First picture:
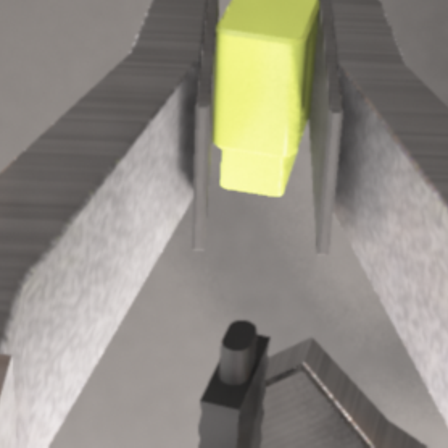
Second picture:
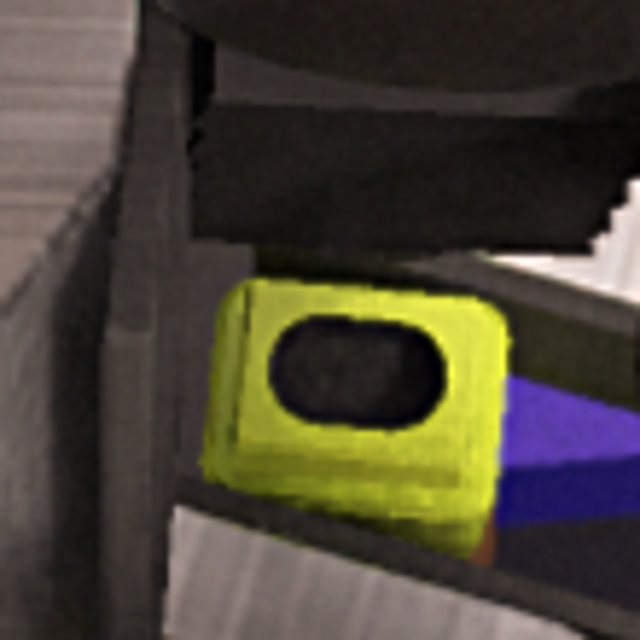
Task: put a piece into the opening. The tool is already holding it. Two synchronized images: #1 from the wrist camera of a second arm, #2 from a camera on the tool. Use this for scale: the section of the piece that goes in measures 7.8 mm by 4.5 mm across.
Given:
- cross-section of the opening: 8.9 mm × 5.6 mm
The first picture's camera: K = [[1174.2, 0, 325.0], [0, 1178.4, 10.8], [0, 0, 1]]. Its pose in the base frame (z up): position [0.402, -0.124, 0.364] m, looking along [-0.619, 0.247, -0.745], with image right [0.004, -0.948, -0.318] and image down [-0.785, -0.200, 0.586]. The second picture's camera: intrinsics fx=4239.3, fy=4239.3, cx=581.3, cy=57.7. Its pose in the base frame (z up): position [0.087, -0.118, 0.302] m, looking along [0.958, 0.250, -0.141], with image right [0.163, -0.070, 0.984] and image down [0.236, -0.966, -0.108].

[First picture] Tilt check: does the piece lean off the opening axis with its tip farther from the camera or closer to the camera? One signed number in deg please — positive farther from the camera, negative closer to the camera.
4
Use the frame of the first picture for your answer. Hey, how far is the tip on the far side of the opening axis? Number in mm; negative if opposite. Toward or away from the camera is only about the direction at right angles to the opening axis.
0.2
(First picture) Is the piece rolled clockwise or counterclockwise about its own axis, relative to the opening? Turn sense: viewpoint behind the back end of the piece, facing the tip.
counterclockwise
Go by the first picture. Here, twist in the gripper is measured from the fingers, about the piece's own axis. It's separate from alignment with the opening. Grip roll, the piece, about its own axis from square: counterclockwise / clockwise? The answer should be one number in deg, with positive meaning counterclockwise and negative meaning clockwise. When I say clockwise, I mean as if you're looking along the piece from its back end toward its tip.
0
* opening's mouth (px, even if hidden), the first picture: (260, 169)
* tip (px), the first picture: (239, 335)
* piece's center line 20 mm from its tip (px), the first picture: (231, 442)
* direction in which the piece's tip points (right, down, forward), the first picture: [0.09, -0.92, -0.38]
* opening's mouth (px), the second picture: (358, 372)
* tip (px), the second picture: (374, 209)
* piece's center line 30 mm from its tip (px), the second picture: (445, 24)
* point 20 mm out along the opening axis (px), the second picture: (365, 289)
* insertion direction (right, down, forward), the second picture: [-0.07, 0.25, 0.96]
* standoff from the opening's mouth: 29.2 mm
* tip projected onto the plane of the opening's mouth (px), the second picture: (363, 341)
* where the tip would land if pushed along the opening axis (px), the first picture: (248, 168)
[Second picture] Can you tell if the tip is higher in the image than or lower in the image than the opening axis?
higher
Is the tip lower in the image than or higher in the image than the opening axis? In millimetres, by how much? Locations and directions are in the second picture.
higher, 1.5 mm
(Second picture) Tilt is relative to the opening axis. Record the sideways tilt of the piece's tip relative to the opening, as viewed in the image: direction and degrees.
Left, 4°
